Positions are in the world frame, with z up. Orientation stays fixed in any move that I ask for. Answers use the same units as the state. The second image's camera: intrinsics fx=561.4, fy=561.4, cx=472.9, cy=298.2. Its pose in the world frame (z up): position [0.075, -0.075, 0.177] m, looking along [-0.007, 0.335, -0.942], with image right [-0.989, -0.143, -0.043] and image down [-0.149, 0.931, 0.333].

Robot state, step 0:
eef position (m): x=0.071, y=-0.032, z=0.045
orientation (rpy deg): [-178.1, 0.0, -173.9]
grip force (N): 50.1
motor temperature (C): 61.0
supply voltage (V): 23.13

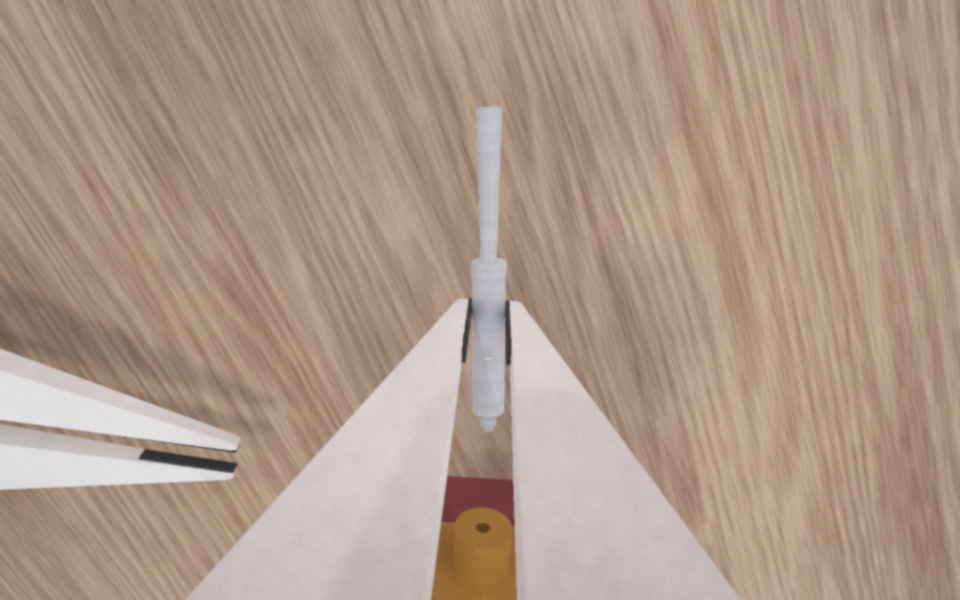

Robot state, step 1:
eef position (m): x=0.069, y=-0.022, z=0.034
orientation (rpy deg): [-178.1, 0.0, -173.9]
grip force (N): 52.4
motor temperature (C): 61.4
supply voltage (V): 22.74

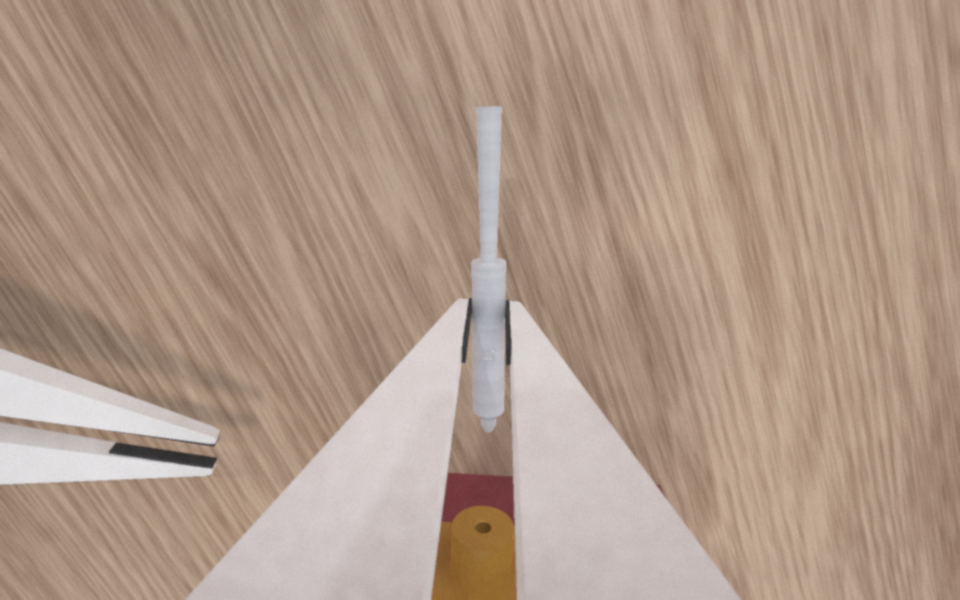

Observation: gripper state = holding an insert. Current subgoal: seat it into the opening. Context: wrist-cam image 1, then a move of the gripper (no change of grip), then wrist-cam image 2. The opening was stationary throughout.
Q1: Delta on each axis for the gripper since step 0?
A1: x=-0.002, y=0.010, z=-0.011

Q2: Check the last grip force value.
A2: 52.4 N
